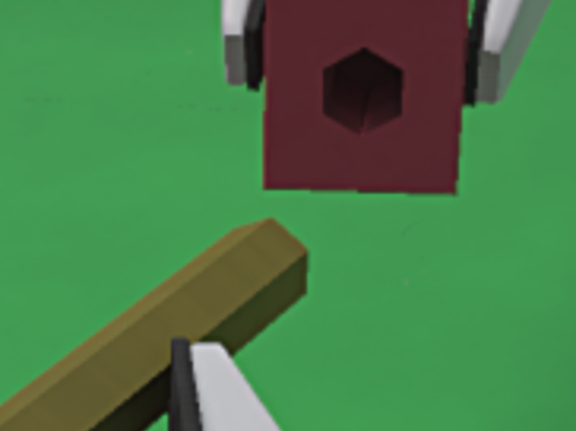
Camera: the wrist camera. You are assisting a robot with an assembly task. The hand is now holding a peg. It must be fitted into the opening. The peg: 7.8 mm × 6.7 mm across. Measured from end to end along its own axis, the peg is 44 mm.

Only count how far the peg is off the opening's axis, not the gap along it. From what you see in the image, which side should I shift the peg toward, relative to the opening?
The right
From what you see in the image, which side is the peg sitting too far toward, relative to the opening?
The left
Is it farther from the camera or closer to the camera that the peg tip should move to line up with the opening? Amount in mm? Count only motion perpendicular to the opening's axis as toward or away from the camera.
Closer, 6.7 mm
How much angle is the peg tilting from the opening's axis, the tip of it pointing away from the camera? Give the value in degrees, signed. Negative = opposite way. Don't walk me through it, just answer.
-12
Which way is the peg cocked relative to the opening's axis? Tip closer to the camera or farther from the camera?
Closer
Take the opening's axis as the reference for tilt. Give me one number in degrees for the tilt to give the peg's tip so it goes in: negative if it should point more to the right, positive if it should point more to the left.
+20°
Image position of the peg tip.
(270, 260)
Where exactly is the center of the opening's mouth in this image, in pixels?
(362, 92)
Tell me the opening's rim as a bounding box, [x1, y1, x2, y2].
[322, 49, 403, 134]
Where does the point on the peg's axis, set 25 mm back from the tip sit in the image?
(96, 400)
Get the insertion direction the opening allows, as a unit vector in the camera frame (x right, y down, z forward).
[0.21, -0.44, 0.87]
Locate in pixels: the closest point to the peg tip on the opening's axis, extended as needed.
(337, 192)
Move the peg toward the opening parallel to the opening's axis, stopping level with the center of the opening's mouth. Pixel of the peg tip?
(305, 151)
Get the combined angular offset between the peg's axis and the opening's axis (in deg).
23°
